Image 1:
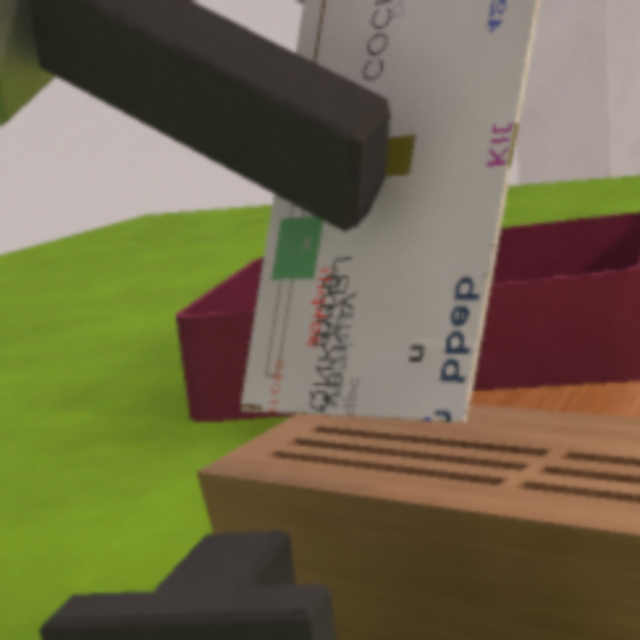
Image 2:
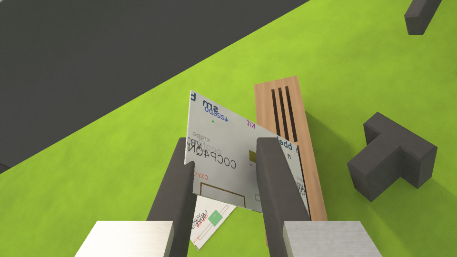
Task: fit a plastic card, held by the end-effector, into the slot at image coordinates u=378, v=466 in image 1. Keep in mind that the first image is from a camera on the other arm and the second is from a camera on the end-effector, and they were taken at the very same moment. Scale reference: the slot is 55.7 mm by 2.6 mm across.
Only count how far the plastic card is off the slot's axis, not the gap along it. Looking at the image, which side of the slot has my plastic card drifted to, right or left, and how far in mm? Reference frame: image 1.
Left, 4 mm
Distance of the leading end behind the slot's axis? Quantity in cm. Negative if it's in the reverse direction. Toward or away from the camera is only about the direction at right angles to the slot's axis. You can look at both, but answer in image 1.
0.4
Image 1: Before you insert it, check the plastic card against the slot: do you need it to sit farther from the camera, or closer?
Closer
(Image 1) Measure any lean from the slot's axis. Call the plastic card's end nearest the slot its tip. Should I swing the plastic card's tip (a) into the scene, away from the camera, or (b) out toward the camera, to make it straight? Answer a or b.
a
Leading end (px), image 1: [345, 416]
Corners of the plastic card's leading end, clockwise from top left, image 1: [245, 410], [456, 422], [459, 422], [249, 410]
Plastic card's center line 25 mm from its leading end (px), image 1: [369, 269]
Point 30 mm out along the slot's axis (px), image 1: [342, 298]
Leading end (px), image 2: [303, 182]
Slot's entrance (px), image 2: [302, 181]
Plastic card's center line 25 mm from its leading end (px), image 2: [276, 171]
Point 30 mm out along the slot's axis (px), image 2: [297, 159]
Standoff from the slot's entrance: 0.9 cm
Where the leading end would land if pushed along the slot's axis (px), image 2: [304, 188]
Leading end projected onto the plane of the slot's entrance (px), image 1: [356, 464]
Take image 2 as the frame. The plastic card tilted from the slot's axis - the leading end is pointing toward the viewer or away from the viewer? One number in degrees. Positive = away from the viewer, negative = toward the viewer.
0
